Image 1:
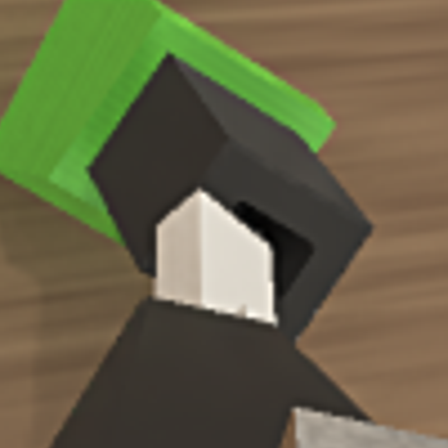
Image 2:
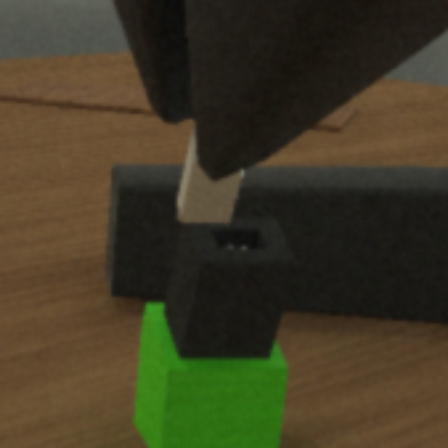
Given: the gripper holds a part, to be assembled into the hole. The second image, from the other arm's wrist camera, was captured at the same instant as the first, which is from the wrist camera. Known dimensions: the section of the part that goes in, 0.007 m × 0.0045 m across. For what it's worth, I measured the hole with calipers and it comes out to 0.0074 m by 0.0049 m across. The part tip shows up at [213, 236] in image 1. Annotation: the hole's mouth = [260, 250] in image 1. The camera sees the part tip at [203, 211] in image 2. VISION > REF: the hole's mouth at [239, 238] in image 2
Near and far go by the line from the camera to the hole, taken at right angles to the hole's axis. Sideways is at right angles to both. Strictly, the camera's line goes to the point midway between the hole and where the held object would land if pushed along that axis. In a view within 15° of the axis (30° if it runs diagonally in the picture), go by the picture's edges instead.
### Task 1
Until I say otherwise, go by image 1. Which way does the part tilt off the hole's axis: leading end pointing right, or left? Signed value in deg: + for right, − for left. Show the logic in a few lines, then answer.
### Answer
Leading end at [213, 236]
10 mm back along its center line: [215, 335]
If it were straight, that would be at [256, 306]
The difference has a component of 50.0 px left
At about 15.93 px/mm, that's 50.0 / 15.93 = 3.1 mm
Its rear end leans asin(3.1 / 10) = 18° that way, so its leading end points right
=> 18

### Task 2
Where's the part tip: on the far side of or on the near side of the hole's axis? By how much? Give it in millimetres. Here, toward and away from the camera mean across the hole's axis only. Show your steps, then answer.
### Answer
Image 1: leading end at [213, 236], hole at [260, 250]
Image 2: leading end at [203, 211], hole at [239, 238]
Let g be the gap along the axis, d the offset away from image 1's camera, and s the offset to the right in image 1
s ≈ -2.2 mm
In image 1 it looks -2.6 mm out along the axis: 0.52 g + 0.85 d + 0.01 s = -2.6
In image 2 it looks 2.6 mm out along the axis: 0.84 g - 0.01 d + 0.54 s = 2.6
Solving: g = 4.4 mm, d = -5.7 mm
=> 5.7 mm to the near side

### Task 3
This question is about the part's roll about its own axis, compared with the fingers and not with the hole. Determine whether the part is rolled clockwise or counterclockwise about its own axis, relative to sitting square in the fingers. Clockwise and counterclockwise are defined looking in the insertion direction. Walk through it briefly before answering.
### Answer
Across its leading end, its midline runs from [190, 256] to [236, 216]
Square in the fingers, that would run from [204, 263] to [221, 209]
So it's rolled about 30° clockwise
=> clockwise

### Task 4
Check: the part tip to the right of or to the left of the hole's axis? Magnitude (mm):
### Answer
2.2 mm left
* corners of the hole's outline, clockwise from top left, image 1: [239, 198], [318, 246], [280, 302], [200, 255]
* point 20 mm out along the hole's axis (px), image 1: [356, 396]
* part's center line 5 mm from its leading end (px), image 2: [209, 188]
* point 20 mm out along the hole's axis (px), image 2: [270, 113]
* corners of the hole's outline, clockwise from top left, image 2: [210, 228], [259, 229], [269, 248], [218, 248]
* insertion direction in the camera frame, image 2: [-0.07, 0.77, 0.64]
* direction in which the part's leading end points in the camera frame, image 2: [-0.01, 0.53, 0.85]
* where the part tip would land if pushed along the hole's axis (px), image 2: [197, 237]
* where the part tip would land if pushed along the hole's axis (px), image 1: [196, 208]

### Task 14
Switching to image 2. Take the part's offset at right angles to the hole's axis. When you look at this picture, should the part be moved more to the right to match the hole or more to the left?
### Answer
right

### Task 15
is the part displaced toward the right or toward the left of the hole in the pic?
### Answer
toward the left

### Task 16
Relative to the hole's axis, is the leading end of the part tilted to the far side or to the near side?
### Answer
far side

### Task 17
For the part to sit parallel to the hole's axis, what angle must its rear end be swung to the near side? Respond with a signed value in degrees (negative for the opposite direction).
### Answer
-18
